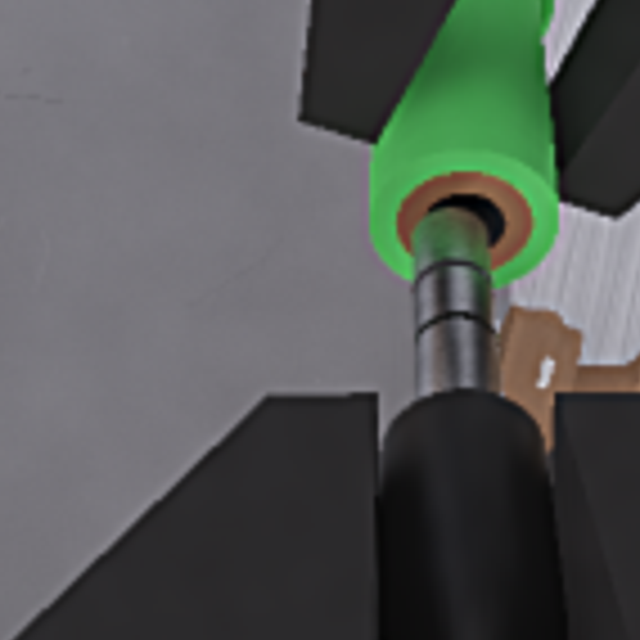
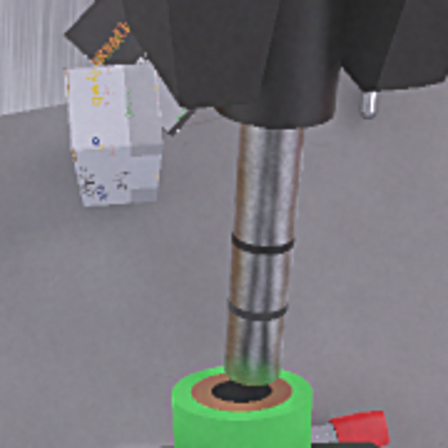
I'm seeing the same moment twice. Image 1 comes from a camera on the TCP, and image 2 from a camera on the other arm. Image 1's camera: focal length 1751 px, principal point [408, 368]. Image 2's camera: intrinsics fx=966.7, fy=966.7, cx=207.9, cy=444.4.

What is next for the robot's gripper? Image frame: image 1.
Tilt the held part's tail end 12 degrees away from the camera, pivoting on its tip. Shift the held part 1 mm right. Then slide it straight in.
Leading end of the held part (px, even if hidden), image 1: [450, 236]
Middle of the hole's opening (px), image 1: [464, 224]
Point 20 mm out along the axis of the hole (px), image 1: [470, 401]
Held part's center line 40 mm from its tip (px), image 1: [468, 552]
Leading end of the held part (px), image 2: [251, 377]
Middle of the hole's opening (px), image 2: [241, 391]
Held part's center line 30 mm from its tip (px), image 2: [274, 107]
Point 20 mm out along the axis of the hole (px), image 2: [239, 212]
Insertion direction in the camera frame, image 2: [0.03, 0.90, 0.44]
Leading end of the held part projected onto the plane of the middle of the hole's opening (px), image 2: [251, 389]
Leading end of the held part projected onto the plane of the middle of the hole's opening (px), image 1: [449, 224]
